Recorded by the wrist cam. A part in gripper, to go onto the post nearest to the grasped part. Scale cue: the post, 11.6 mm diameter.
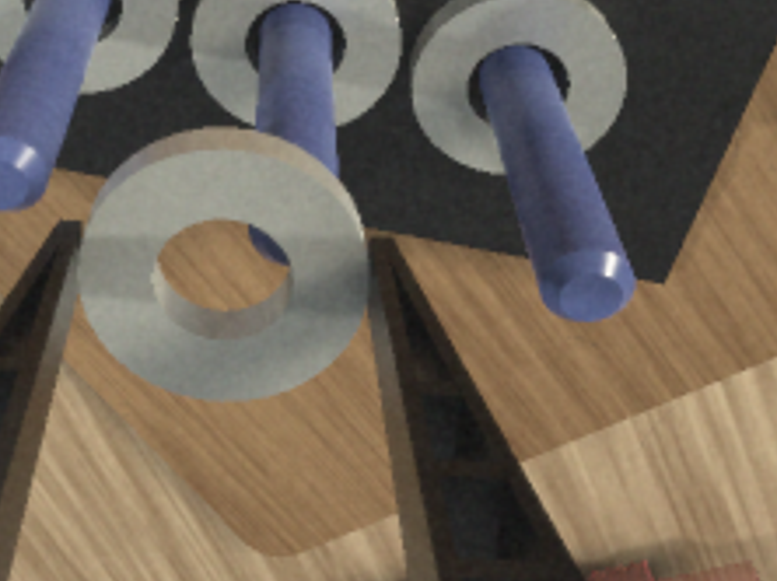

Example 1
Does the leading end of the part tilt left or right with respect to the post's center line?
left

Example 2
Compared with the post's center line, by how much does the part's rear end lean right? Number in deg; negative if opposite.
2

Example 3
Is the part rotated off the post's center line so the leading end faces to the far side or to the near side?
far side
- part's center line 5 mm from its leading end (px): [222, 276]
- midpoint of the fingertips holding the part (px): [223, 254]
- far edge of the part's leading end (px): [220, 370]
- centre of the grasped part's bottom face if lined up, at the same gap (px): [294, 253]

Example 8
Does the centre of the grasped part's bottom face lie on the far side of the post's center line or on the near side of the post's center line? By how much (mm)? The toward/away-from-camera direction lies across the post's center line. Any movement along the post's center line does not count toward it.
0.7 mm to the far side
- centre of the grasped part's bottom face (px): [224, 253]
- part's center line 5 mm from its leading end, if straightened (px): [221, 280]
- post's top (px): [294, 241]
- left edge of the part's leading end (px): [84, 246]

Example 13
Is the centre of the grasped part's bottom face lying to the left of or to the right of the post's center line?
left

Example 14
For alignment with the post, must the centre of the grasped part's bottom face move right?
yes
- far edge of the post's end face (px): [292, 265]
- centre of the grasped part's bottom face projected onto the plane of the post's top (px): [225, 241]
